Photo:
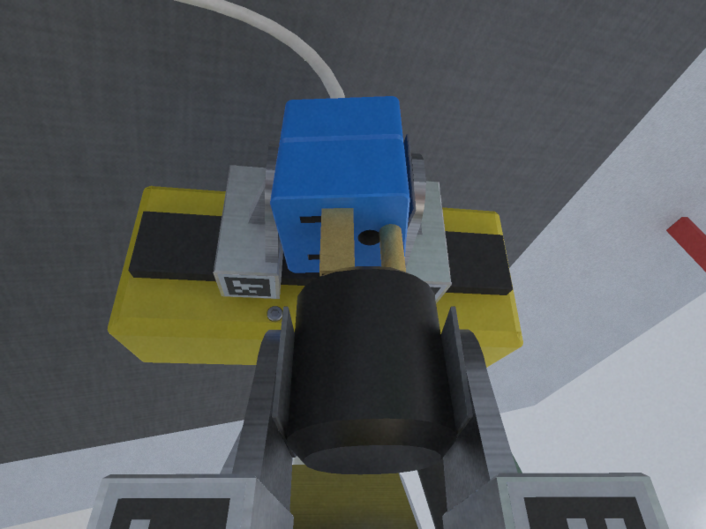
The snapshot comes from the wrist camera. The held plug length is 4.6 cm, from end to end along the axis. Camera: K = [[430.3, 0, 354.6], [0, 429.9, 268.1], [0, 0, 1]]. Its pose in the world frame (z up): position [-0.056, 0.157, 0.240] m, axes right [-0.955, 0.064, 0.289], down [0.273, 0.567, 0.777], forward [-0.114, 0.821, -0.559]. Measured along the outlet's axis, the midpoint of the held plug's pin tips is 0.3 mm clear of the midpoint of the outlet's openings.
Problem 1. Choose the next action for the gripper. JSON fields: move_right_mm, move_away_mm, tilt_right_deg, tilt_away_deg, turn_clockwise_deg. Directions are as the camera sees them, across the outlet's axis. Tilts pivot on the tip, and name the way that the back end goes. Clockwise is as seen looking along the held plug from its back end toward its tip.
{"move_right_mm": -4.2, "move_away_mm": 3.0, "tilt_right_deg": -1, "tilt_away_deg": 1, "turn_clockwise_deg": -2}

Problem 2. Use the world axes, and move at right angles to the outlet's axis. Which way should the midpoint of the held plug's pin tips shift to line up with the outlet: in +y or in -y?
+y

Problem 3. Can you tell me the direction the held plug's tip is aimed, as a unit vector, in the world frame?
[-0.27, 0.04, -0.96]

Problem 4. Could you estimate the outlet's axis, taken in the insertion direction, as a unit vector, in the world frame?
[-0.28, 0.03, -0.96]
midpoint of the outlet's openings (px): (343,238)
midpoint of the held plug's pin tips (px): (362,230)
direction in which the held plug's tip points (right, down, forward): [-0.02, -0.80, 0.60]
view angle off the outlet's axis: 50°
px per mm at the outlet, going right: 4.6
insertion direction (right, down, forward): [0.00, -0.81, 0.59]
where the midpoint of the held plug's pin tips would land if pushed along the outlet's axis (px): (362,229)
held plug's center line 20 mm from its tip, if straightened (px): (363,311)
